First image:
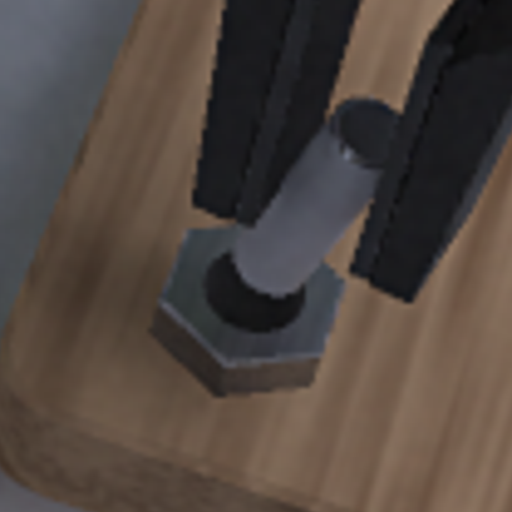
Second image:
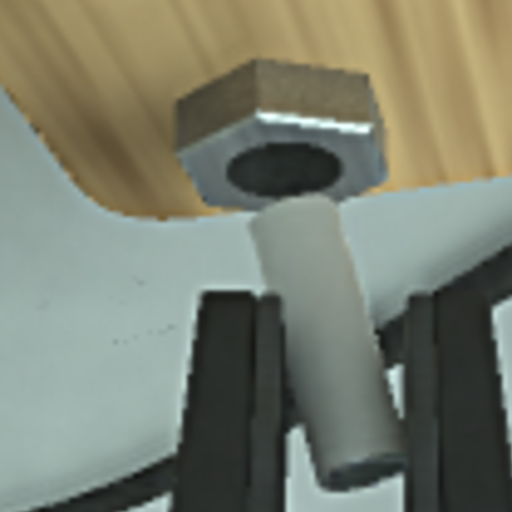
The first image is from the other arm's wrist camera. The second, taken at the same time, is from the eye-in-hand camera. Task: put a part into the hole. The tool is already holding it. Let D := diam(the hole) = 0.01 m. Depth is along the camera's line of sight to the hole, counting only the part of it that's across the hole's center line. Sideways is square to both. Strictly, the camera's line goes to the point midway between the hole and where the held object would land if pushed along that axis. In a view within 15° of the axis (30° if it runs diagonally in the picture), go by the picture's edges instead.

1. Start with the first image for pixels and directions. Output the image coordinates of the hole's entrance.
(254,290)
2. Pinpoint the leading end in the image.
(271,260)
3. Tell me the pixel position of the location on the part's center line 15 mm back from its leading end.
(335,178)
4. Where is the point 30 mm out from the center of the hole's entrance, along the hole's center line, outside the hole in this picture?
(324,86)
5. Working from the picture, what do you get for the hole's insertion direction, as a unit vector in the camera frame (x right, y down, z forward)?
[-0.01, 0.49, 0.87]
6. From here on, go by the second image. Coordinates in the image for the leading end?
(292,218)
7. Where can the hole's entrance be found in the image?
(284,171)
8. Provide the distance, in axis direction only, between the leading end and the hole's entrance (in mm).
5
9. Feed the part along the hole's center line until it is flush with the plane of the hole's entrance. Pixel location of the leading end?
(290,168)
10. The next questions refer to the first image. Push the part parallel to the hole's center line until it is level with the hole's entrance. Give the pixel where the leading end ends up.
(261,289)
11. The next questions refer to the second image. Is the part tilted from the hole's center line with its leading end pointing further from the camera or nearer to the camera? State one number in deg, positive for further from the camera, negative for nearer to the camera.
0
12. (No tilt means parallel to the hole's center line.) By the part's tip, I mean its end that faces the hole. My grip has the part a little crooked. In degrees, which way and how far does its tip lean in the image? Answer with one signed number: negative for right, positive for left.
12°
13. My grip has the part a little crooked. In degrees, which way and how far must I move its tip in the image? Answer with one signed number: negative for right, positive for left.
-12°
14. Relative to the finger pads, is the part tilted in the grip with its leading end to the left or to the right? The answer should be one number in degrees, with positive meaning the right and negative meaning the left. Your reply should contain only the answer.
-15
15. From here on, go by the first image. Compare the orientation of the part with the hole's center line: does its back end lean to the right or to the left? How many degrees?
12° right
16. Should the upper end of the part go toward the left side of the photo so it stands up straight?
Yes
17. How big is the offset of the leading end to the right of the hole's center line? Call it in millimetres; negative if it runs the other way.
+1
